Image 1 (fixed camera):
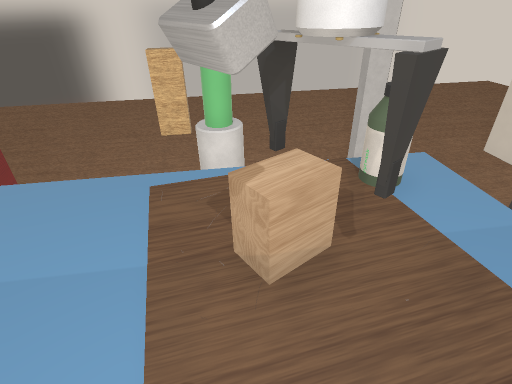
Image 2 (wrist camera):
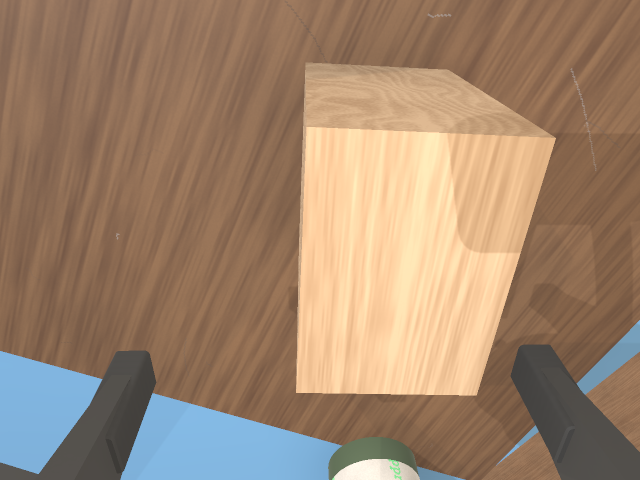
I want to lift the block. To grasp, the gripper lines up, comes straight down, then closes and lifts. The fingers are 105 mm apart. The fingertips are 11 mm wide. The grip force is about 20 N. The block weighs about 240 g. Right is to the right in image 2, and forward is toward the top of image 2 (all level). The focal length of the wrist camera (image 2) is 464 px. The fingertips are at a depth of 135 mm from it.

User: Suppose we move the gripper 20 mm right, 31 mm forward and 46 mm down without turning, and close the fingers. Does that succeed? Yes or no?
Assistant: Yes

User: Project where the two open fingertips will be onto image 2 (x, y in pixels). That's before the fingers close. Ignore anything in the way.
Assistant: (234, 200) and (537, 198)

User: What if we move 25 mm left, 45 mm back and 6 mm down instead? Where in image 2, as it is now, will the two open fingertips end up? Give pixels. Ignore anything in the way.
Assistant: (108, 451) and (409, 445)

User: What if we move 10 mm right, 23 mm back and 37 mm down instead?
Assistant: (216, 341) and (489, 337)
